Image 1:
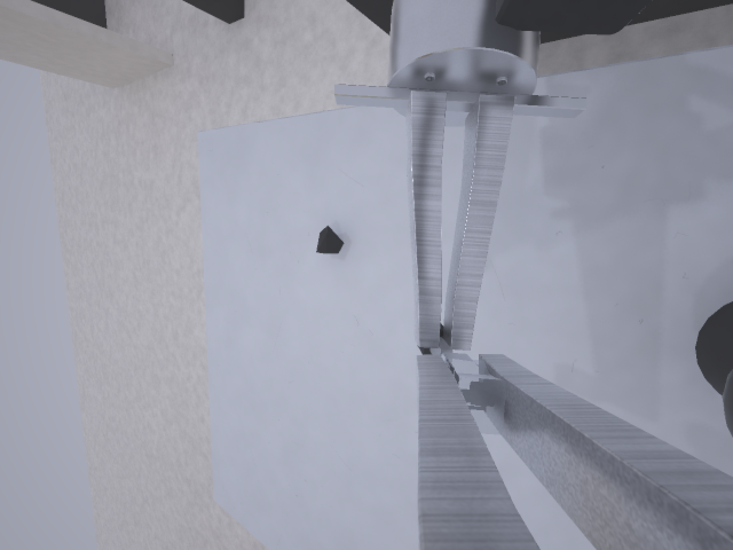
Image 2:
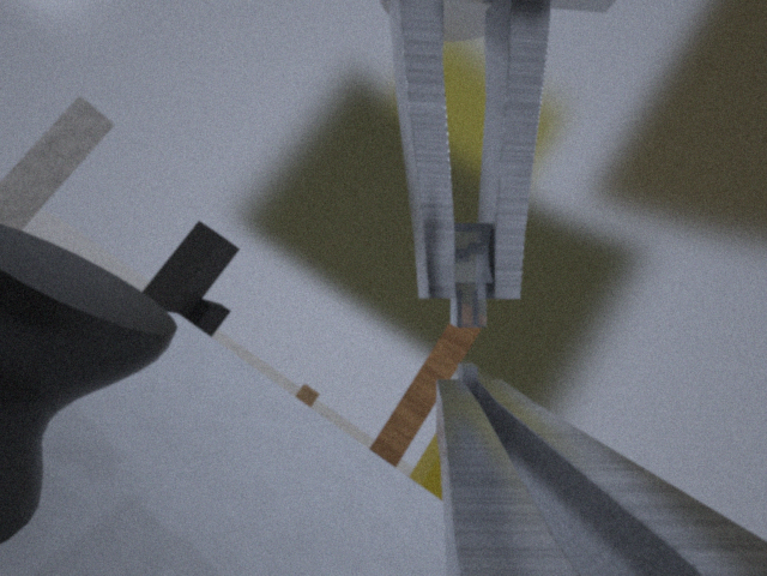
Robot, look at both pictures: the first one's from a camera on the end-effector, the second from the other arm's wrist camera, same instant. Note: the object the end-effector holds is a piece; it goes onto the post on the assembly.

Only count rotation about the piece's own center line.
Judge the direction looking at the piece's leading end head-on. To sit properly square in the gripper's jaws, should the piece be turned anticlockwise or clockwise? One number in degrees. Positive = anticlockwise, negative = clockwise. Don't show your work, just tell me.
-5
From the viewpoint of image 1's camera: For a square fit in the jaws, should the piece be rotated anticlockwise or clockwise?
Anticlockwise
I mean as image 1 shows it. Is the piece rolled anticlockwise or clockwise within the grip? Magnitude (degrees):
Clockwise, 5°
